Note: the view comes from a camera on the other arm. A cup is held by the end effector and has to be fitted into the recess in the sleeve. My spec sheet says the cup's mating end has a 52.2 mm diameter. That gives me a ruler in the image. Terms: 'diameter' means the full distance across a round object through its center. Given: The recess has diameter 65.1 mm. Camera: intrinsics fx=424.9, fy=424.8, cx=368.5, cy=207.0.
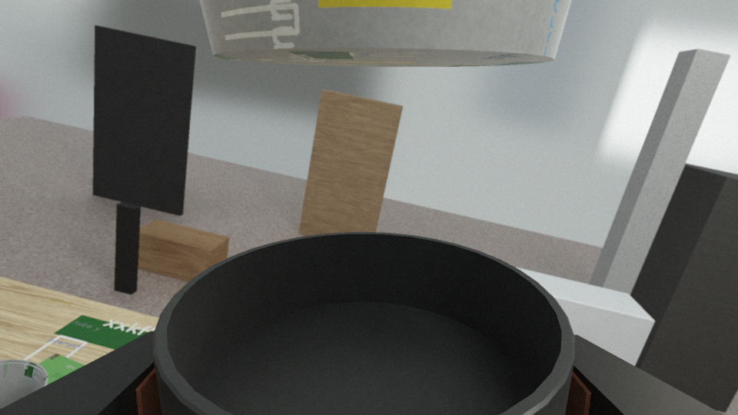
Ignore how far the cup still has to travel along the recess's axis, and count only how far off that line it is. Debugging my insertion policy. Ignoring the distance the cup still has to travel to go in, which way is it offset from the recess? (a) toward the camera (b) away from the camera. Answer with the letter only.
b

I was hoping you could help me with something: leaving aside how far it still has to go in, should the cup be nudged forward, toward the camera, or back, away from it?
forward

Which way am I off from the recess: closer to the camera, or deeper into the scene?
Deeper into the scene.

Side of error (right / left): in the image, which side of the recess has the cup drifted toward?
Right

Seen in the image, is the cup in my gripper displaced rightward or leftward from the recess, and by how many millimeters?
Rightward, 2.3 mm
